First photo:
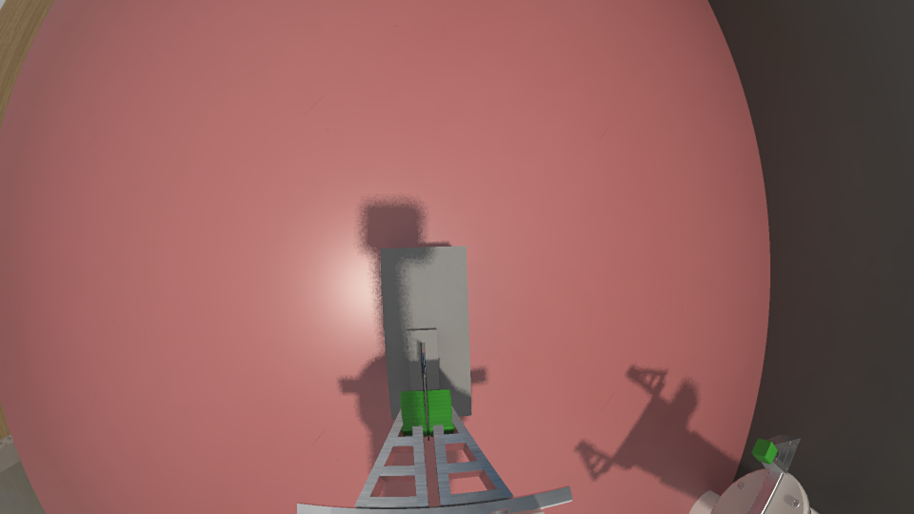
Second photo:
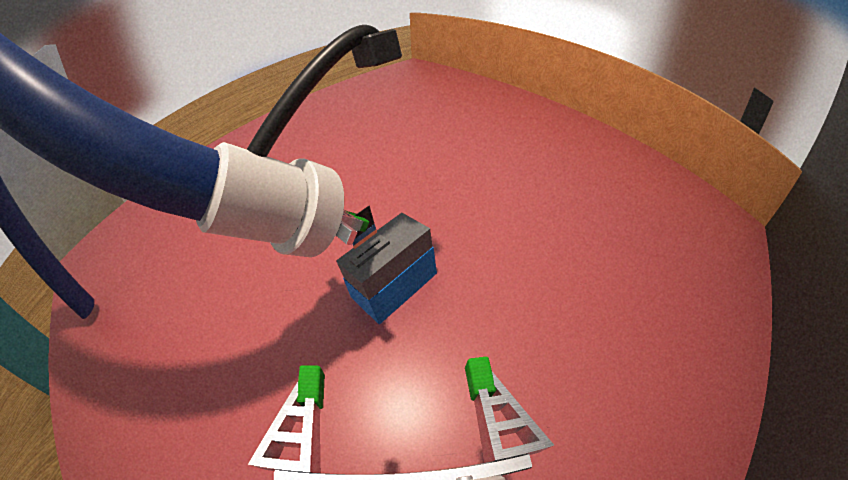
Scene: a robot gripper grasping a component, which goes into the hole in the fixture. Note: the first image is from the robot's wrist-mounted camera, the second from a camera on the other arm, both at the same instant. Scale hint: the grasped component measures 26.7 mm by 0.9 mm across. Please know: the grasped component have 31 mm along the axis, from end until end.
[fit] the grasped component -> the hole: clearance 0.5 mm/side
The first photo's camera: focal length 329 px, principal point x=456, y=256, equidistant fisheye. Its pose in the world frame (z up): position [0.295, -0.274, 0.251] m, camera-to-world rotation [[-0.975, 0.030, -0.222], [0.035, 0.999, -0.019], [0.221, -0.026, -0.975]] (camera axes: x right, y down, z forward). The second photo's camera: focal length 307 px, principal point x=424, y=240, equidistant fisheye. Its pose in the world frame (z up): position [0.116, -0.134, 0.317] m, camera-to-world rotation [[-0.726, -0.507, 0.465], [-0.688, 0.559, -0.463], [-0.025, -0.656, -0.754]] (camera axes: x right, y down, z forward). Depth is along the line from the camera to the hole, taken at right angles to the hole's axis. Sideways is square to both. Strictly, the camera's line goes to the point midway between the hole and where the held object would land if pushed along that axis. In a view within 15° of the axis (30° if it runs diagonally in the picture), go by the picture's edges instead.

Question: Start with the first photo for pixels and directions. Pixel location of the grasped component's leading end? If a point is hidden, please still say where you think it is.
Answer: x=424, y=379
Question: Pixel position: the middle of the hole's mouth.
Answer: x=423, y=370
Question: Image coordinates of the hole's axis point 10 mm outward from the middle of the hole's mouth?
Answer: x=424, y=377
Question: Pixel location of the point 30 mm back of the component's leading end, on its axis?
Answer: x=426, y=407
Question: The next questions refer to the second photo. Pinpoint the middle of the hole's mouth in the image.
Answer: x=368, y=249
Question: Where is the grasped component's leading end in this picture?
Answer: x=365, y=240
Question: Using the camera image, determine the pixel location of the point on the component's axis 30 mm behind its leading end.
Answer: x=357, y=214
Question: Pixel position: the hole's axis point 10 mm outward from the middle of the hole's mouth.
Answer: x=366, y=241
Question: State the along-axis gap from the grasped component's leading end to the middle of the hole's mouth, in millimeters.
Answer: 11.8 mm
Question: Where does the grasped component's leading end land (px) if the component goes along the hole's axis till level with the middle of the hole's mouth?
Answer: x=368, y=249
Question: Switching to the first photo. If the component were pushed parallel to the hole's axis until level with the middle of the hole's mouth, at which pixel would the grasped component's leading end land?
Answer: x=423, y=370
